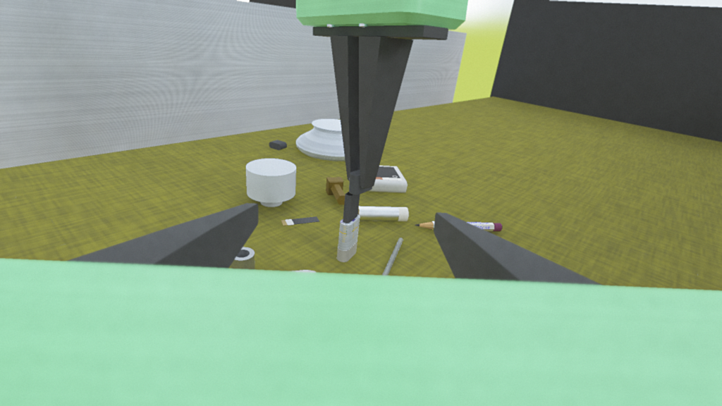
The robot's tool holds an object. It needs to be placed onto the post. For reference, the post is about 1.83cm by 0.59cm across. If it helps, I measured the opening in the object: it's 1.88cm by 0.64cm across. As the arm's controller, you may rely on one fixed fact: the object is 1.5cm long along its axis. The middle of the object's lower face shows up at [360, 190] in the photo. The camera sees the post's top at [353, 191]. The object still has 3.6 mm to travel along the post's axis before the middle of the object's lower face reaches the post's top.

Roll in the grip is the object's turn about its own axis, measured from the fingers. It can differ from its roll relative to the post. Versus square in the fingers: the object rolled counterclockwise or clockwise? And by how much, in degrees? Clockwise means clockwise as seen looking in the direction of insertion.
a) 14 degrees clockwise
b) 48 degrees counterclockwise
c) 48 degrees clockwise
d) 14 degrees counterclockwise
d

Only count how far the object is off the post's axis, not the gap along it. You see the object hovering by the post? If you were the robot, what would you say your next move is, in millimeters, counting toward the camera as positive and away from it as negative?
-4 mm

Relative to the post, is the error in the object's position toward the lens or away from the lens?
Toward the lens

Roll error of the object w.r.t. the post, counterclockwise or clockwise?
clockwise

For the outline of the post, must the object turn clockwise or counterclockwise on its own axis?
counterclockwise
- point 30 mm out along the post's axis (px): [356, 154]

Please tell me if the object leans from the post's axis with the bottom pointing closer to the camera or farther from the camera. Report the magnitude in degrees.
3 degrees closer
